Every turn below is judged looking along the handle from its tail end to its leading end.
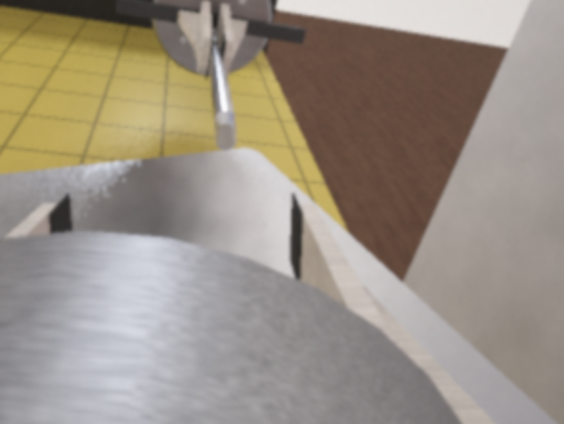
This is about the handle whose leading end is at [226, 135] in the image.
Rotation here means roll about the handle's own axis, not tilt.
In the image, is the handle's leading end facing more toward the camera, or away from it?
toward

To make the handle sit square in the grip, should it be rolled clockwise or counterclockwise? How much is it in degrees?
14 degrees counterclockwise
